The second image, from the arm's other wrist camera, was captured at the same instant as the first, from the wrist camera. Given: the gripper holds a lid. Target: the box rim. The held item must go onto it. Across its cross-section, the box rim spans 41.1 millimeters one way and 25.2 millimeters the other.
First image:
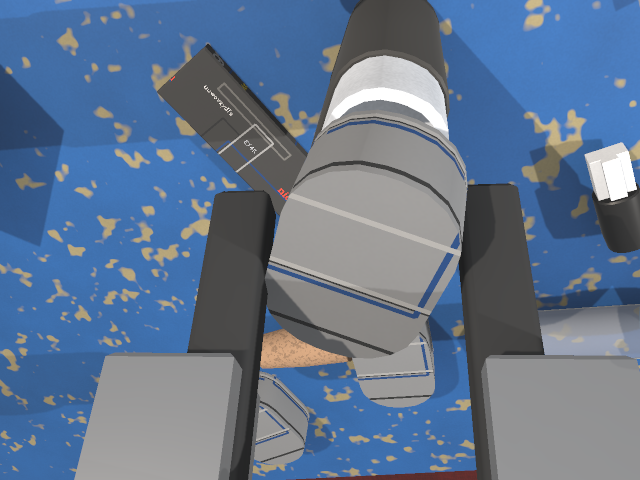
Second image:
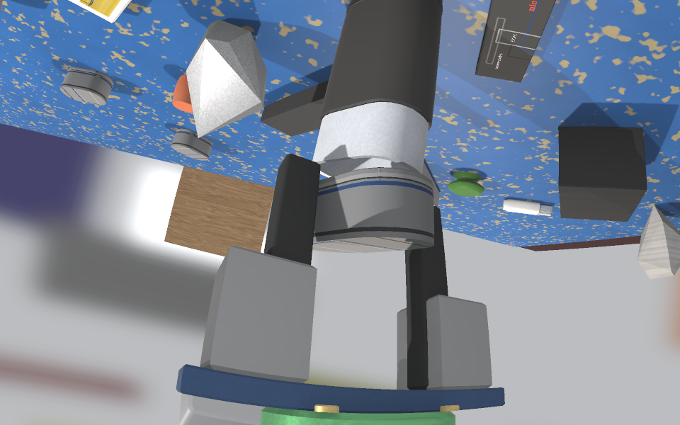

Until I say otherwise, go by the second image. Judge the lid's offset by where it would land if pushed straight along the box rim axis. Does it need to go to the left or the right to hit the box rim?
left

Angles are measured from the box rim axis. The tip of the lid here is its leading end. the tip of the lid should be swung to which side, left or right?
right

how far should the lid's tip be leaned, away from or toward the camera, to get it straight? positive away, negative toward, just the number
-2°

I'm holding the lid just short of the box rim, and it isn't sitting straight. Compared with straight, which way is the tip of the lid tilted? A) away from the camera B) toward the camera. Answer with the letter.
A

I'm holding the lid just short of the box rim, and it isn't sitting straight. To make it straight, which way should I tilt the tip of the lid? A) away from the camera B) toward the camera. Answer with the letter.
B

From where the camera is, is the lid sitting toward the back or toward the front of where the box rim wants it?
front
